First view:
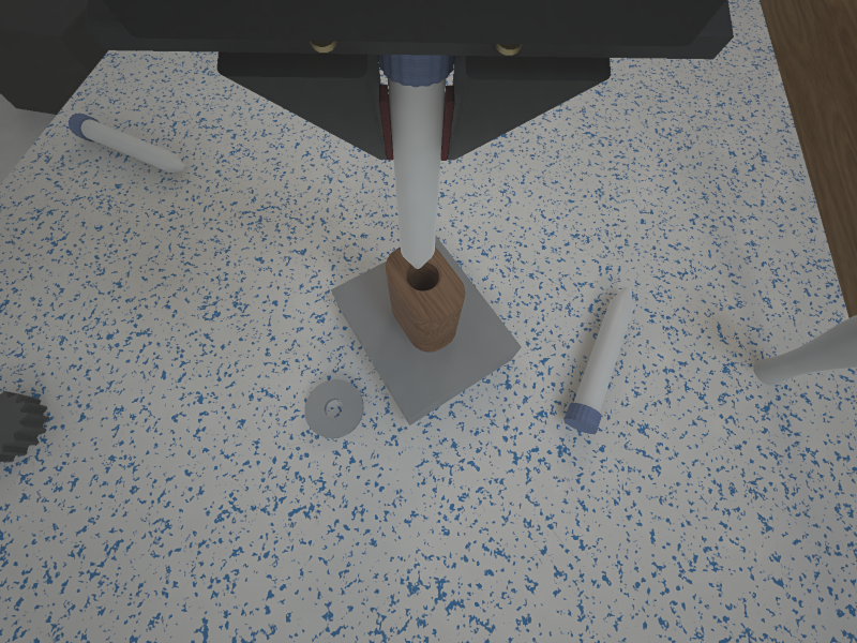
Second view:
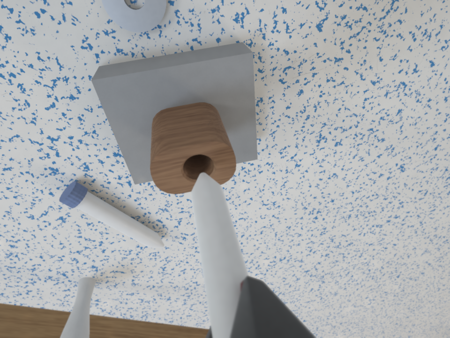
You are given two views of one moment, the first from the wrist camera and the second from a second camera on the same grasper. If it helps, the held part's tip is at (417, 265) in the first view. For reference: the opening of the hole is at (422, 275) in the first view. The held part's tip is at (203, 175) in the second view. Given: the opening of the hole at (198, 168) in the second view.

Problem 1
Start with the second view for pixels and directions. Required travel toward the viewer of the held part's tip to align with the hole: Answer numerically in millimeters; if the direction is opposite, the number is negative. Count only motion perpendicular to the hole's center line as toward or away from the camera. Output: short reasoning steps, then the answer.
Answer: The second view: tip at (203, 175), hole at (198, 168)
The first view: tip at (417, 265), hole at (422, 275)
Let g be the gap along the axis, d the offset away from the second view's camera, and s the offset to the right in the second view
s ≈ 1.3 mm
In the second view it looks 3.7 mm out along the axis: 0.61 g + 0.8 d - 0.01 s = 3.7
In the first view it looks -2.5 mm across the axis (right is positive): 0.84 d - 0.54 s = -2.5
Solving: g = 8.9 mm, d = -2.1 mm
=> -2.1
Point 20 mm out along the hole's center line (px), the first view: (423, 252)
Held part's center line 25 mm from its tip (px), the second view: (211, 211)
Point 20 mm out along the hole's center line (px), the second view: (203, 194)
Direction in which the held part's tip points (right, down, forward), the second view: [-0.20, -0.60, 0.78]
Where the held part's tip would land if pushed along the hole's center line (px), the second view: (200, 165)
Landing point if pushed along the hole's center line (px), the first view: (417, 274)
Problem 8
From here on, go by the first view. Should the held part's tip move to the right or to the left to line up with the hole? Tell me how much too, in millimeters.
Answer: 2.5 mm right
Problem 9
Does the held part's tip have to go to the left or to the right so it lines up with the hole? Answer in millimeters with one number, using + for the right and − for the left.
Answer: 2.5
